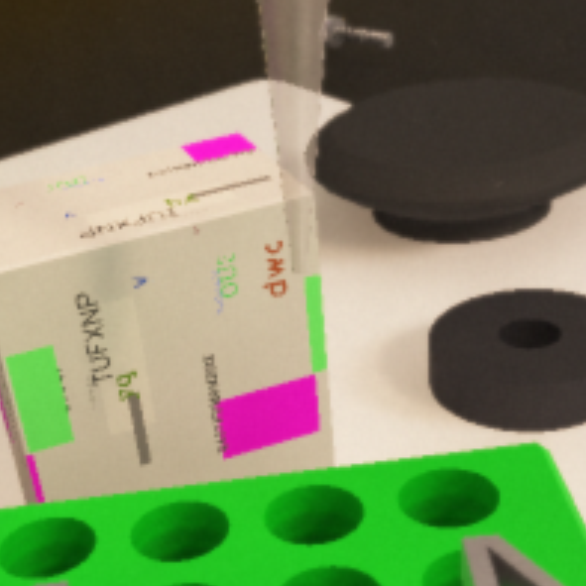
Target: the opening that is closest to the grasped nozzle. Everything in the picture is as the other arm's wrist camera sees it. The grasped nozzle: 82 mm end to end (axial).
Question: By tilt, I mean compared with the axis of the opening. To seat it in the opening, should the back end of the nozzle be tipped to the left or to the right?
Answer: left
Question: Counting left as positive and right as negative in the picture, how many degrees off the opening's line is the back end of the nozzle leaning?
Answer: -4°
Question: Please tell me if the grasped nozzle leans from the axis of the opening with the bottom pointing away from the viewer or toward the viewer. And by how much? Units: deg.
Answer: Toward, 10°
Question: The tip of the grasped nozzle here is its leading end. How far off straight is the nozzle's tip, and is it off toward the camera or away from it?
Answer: 10°, toward the camera
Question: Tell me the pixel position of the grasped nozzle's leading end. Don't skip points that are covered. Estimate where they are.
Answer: (299, 271)
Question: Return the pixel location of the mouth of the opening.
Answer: (313, 514)
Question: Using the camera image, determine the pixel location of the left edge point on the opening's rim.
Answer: (263, 518)
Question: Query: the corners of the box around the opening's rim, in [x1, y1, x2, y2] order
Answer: [263, 484, 364, 545]
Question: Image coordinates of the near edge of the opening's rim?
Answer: (316, 544)
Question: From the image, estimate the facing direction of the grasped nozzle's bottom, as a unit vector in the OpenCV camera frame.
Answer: [0.05, 0.90, 0.43]
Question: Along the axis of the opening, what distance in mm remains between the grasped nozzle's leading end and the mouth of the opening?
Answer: 37.8 mm
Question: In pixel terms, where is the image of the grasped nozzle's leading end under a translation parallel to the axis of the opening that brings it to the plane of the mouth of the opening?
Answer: (321, 513)
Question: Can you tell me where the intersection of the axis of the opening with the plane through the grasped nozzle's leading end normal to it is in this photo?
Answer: (291, 272)
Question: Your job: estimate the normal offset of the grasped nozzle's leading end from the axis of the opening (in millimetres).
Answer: 1.1 mm
